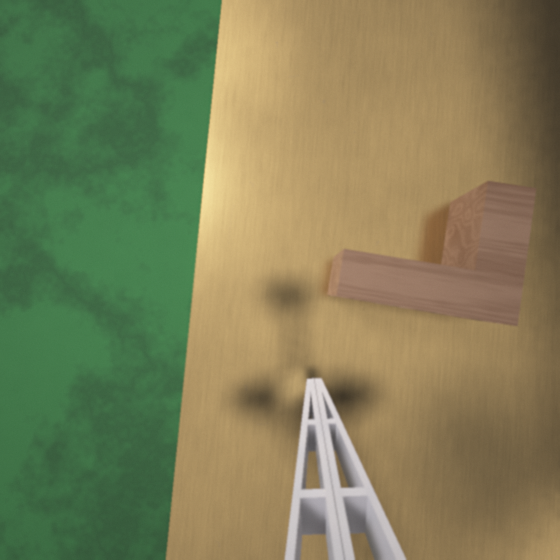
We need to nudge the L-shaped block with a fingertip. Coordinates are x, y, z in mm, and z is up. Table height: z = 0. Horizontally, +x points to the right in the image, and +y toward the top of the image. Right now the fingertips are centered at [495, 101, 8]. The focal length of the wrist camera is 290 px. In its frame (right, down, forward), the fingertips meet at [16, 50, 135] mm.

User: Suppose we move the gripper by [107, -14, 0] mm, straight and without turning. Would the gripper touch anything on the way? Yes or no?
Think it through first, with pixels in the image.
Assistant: Path of the gripper's tip: [314, 388] to [551, 421]
Height above the table: 8 mm to 8 mm
Nothing is in the way.
Answer: No
